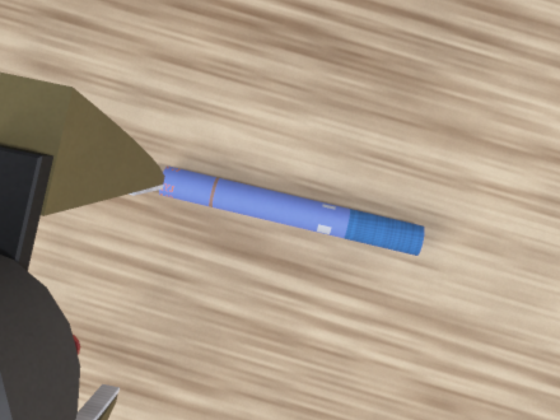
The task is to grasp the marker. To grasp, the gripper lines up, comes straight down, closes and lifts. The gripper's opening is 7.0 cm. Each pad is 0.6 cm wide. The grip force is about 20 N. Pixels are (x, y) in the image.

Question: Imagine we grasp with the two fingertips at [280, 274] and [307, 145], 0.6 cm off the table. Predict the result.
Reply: It's held firmly, and lifts cleanly.
